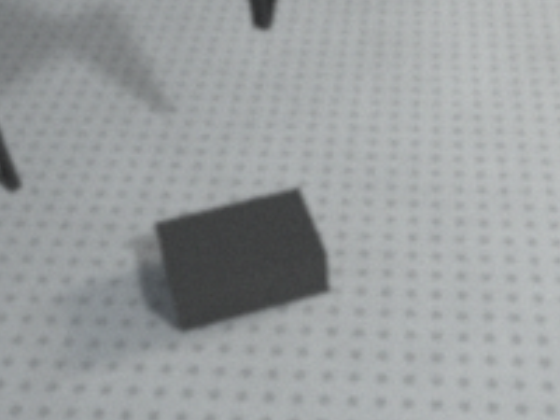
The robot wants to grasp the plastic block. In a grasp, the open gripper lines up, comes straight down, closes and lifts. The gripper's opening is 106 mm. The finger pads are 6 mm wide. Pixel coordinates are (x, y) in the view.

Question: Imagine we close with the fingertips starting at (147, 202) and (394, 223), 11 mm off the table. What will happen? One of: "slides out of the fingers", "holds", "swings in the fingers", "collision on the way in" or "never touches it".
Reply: slides out of the fingers
